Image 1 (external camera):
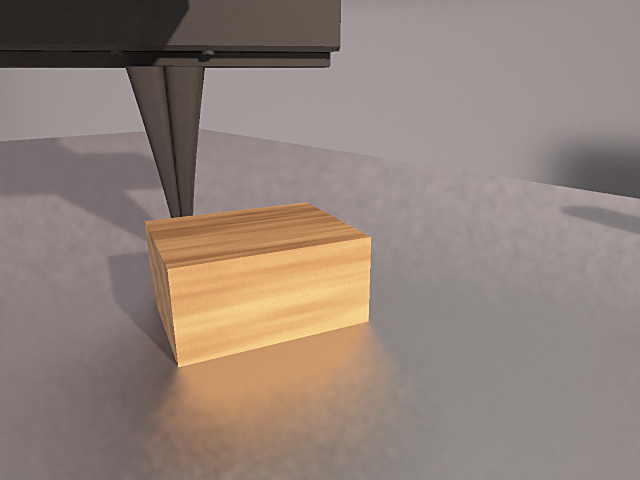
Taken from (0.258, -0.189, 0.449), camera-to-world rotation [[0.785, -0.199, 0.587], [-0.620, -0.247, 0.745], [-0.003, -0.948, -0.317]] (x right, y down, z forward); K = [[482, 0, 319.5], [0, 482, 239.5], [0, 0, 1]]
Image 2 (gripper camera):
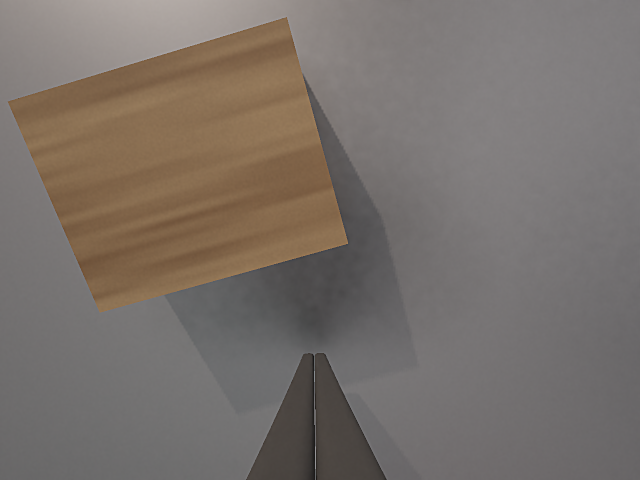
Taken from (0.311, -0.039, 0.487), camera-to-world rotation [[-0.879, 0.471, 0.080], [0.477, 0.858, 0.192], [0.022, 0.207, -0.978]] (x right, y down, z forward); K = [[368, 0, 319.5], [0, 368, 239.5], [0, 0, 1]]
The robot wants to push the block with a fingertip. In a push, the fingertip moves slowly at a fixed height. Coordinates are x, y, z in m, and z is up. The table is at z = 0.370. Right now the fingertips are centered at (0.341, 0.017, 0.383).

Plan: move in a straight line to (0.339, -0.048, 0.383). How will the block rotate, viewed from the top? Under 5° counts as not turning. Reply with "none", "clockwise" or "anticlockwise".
none
